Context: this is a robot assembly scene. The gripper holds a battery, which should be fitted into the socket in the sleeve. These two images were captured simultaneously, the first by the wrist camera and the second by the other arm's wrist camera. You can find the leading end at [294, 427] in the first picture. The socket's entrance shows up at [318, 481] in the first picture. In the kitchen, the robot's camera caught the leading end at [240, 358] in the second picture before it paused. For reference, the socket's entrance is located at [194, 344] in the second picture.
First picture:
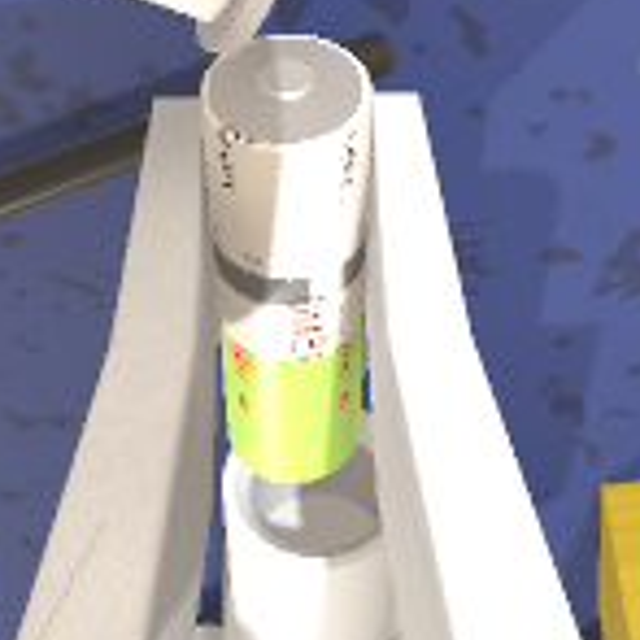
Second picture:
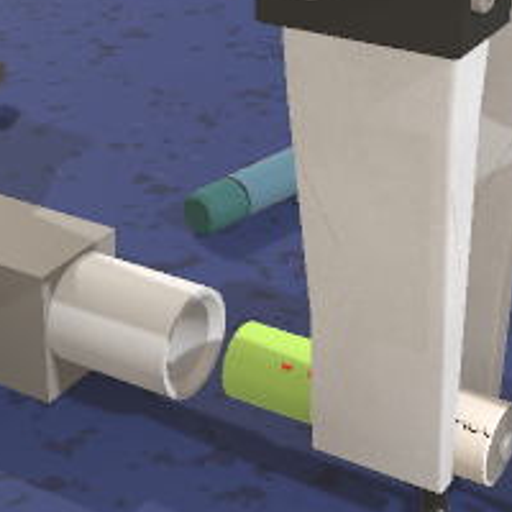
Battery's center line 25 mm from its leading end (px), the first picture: [290, 279]
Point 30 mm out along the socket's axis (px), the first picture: [319, 312]
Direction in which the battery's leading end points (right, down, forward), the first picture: [-0.03, 0.69, 0.73]
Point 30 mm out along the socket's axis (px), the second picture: [341, 393]
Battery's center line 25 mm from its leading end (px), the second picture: [364, 399]
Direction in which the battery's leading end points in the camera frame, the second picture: [-0.81, -0.22, 0.54]
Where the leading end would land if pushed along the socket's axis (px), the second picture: [202, 345]
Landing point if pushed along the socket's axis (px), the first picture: [295, 469]
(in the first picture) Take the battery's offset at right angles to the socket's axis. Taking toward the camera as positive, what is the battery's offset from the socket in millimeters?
-1.6 mm
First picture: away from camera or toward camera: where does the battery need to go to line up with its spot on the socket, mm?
toward camera, 1.6 mm
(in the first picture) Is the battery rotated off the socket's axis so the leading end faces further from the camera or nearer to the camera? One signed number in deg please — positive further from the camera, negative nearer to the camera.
0
